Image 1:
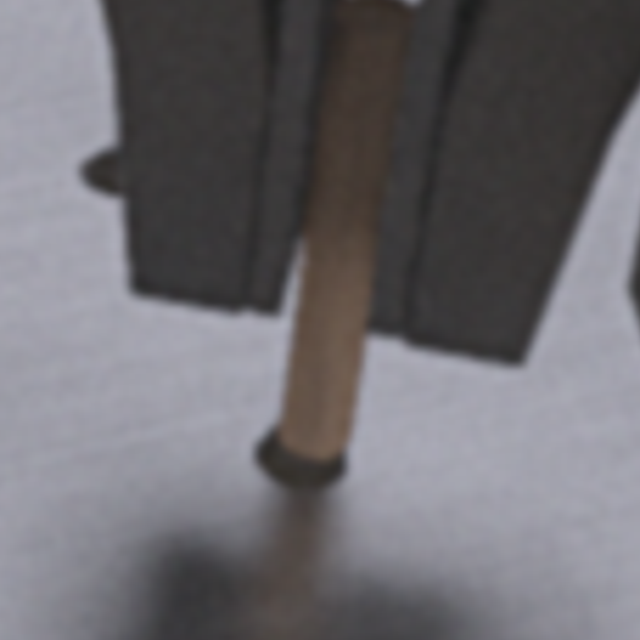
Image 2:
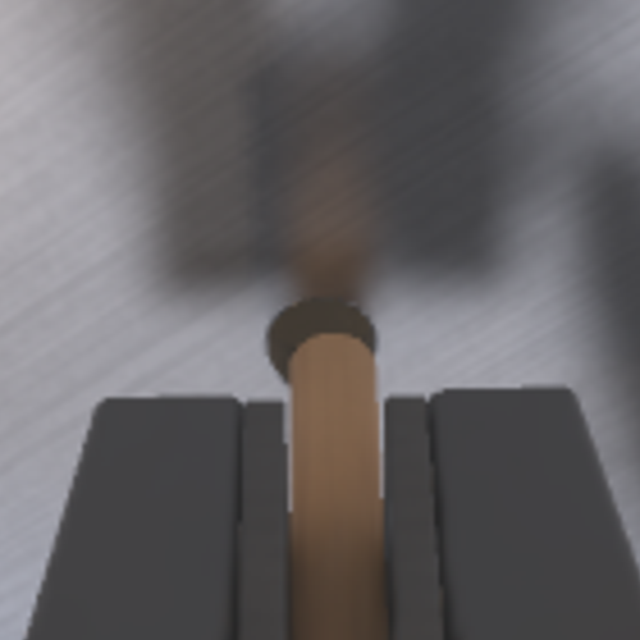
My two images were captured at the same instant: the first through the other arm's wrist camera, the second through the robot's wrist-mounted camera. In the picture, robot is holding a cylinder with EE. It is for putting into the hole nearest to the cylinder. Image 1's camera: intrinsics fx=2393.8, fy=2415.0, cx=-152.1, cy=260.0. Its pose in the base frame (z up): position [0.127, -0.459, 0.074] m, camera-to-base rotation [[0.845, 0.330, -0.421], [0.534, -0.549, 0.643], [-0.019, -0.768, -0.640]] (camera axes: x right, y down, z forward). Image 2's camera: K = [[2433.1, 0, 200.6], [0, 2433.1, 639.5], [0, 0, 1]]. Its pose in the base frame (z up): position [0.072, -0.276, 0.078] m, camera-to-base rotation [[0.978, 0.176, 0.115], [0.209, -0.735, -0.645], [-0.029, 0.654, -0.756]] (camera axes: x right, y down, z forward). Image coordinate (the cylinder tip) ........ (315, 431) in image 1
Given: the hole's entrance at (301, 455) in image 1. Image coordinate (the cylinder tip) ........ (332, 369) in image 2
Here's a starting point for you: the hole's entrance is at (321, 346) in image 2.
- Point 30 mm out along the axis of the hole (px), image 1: (355, 75)
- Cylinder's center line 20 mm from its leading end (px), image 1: (351, 185)
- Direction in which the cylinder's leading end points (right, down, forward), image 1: [0.02, 0.77, 0.64]
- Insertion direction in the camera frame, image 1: [0.02, 0.77, 0.64]
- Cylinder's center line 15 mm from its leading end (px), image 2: (337, 539)
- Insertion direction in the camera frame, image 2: [0.03, -0.65, 0.76]
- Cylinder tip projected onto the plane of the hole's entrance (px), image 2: (332, 346)
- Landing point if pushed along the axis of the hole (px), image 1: (311, 457)
